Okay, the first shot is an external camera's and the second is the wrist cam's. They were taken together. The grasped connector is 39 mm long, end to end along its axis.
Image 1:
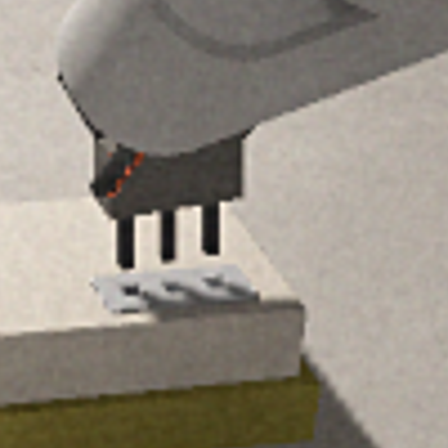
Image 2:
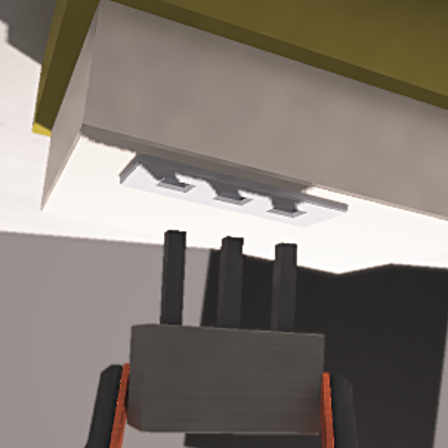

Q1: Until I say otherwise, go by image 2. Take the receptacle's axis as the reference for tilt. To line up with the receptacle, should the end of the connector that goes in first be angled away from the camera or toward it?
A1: away
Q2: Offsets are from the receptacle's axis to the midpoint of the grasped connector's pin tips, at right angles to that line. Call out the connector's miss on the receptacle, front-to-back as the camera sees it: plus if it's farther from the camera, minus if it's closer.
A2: +2.9 mm
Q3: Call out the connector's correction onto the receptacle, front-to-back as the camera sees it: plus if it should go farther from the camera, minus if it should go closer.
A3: -2.9 mm
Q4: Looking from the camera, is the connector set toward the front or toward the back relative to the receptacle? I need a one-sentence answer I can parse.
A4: It is set toward the back.
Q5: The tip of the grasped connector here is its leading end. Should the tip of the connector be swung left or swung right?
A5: It should be swung right.
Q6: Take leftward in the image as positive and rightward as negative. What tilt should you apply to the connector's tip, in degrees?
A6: -5°
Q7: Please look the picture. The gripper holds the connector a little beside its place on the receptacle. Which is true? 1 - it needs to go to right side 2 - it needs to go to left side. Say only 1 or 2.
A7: 2
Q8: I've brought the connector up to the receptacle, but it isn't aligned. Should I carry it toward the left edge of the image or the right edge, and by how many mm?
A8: The left edge, 1.0 mm
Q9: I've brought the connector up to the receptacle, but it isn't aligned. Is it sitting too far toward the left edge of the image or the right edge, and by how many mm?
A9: The right edge, 1.0 mm
